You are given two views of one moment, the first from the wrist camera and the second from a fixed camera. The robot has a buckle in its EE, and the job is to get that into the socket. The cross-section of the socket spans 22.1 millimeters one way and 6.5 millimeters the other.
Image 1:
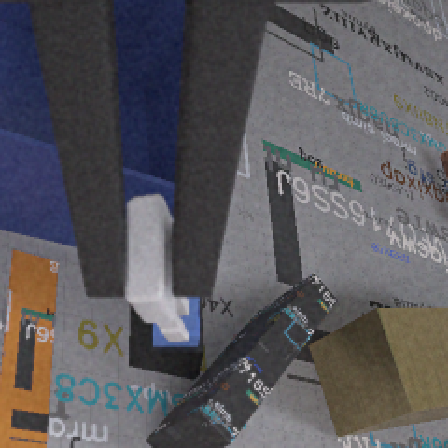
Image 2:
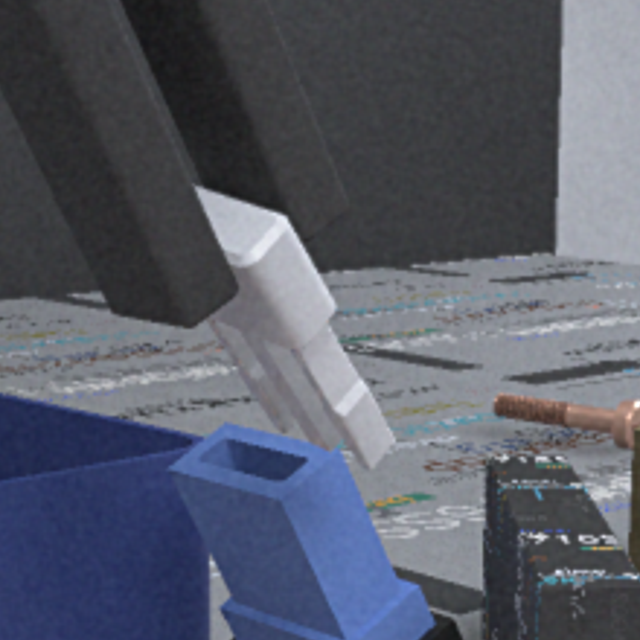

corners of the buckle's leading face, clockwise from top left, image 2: (301, 400), (396, 439), (370, 471), (276, 429)
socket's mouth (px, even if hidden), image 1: (179, 253)
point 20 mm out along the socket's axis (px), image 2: (201, 352)
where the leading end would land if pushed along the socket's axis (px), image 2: (360, 493)
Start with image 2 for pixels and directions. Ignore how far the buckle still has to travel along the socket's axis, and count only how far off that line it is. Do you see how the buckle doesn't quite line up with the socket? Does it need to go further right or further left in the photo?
It needs to go further left.
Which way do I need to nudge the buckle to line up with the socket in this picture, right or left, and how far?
Left, 13 mm
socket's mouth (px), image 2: (251, 459)
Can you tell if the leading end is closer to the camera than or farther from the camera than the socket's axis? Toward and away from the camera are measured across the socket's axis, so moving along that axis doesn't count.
closer
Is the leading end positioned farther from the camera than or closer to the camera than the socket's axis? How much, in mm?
closer, 24 mm
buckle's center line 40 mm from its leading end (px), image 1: (148, 253)
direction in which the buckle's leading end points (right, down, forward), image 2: [0.34, 0.58, 0.74]
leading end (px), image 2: (335, 434)
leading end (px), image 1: (178, 309)
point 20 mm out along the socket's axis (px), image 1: (182, 214)
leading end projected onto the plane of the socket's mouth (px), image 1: (177, 326)
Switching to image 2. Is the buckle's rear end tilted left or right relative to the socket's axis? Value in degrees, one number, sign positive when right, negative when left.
-6
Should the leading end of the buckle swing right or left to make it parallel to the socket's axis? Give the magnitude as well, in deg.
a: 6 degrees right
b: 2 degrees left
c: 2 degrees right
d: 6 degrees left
d
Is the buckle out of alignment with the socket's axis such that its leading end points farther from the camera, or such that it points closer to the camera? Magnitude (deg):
farther, 15 degrees
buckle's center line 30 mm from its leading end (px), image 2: (247, 291)
